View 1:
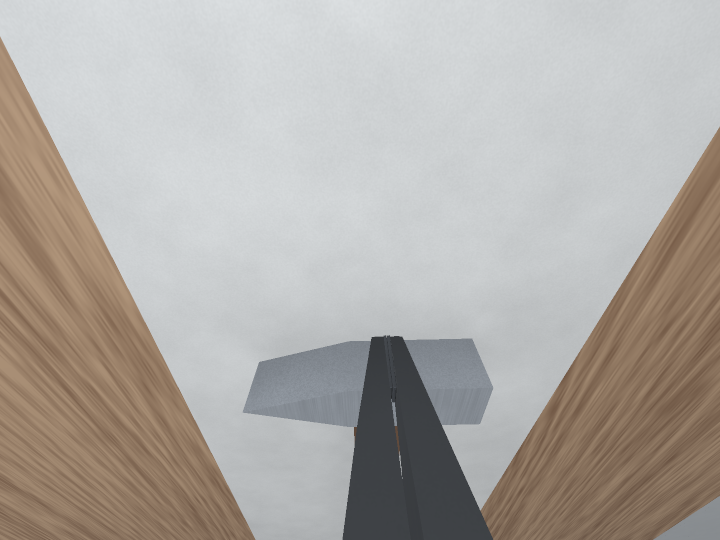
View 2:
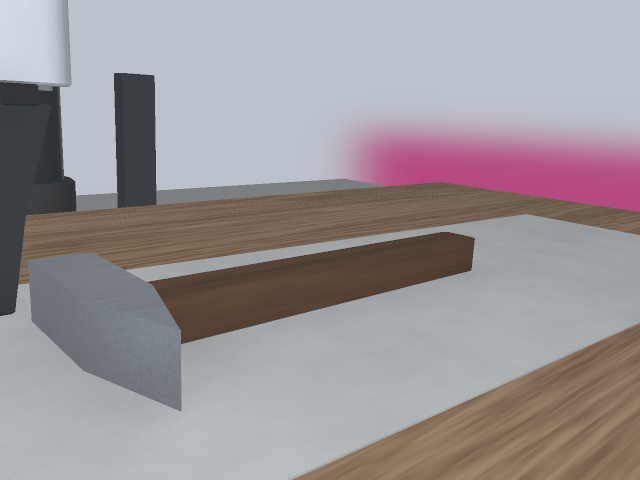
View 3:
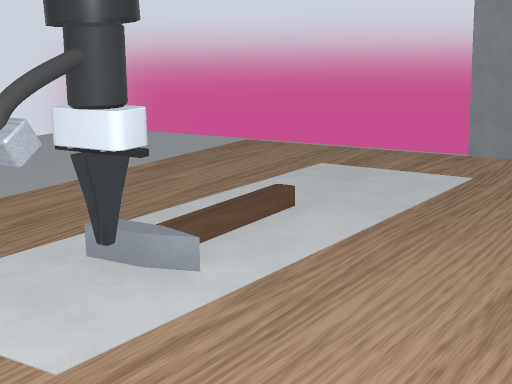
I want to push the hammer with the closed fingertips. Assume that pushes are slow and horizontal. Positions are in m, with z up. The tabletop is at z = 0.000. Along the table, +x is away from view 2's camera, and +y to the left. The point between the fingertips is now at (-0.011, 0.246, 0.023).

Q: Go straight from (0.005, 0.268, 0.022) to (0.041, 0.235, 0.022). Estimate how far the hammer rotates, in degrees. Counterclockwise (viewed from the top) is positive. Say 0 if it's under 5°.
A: -20
